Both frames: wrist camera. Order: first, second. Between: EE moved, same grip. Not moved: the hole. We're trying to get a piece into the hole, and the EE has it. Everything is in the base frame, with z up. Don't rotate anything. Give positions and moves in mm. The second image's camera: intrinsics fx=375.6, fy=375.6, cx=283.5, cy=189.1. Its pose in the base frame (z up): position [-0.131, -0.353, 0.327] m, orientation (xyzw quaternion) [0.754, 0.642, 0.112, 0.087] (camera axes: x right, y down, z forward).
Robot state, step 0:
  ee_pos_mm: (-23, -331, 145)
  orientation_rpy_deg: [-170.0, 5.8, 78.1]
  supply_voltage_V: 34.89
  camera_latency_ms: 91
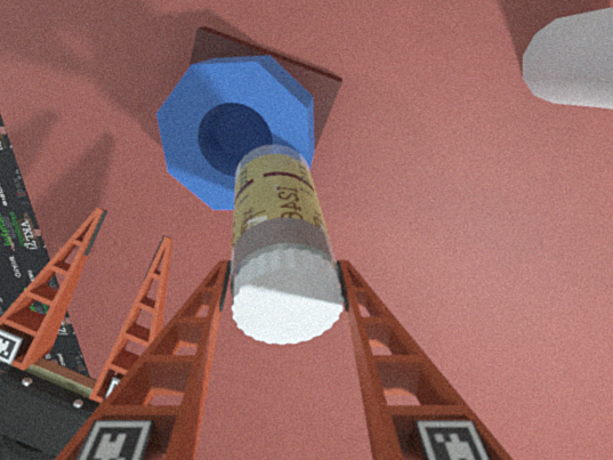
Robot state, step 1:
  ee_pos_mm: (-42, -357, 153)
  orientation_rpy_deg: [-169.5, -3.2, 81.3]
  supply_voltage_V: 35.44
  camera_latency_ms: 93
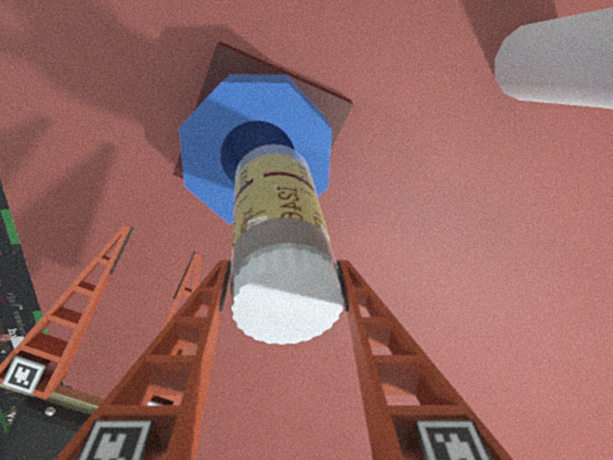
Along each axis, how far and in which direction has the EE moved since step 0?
(-19, -26, 8)

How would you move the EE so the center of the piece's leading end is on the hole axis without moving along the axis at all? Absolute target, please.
(-54, -366, 154)

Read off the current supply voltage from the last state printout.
35.44 V
